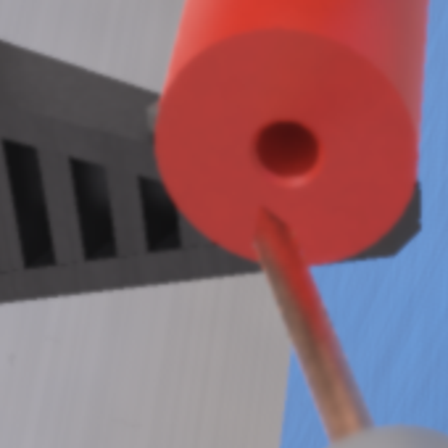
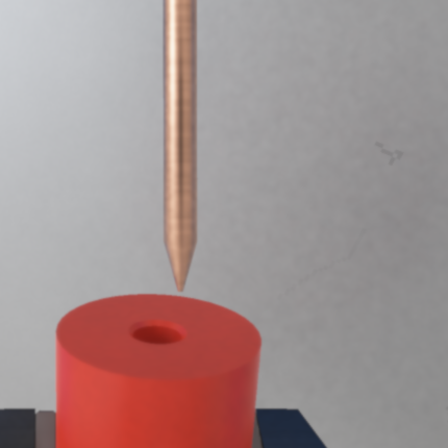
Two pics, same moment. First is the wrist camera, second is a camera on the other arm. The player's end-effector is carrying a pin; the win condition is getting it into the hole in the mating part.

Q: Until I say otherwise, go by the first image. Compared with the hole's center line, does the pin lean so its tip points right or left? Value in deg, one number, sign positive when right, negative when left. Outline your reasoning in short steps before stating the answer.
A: Tip at (261, 208)
20 mm back along its center line: (331, 381)
If it were straight, that would be at (231, 391)
The difference has a component of 97.5 px right
At about 17.13 px/mm, that's 97.5 / 17.13 = 5.7 mm
Its rear end leans asin(5.7 / 20) = 17° that way, so its tip points left
So: -17
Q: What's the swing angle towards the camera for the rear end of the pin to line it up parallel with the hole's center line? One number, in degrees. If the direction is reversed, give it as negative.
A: -4
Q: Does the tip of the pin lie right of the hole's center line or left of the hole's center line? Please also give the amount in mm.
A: left, 1.1 mm
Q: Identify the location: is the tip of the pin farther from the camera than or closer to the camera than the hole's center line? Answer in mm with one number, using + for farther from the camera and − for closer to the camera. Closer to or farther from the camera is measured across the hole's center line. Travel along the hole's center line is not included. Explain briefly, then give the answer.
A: The first image: tip at (261, 208), hole at (287, 153)
The second image: tip at (180, 291), hole at (157, 331)
Let g be the gap along the axis, d the offset away from the first image's camera, and s the offset to the right in the first image
s ≈ -1.1 mm
In the first image it looks 3.8 mm out along the axis: 0.51 g + 0.86 d + 0.01 s = 3.8
In the second image it looks 3.4 mm out along the axis: 0.91 g - 0.03 d + 0.41 s = 3.4
Solving: g = 4.3 mm, d = 1.9 mm
So: 1.9
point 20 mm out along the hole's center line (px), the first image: (259, 326)
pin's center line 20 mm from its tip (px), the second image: (180, 46)
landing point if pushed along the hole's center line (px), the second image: (177, 338)
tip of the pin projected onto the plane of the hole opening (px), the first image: (267, 173)
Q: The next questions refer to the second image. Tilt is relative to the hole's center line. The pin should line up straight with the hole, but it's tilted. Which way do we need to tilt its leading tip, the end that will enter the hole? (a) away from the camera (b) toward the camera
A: a
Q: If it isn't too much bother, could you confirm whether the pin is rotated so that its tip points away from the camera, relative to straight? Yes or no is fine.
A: No
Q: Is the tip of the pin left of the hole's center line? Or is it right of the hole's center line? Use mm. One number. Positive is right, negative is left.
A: 1.8
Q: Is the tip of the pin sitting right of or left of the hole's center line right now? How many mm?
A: right, 1.8 mm
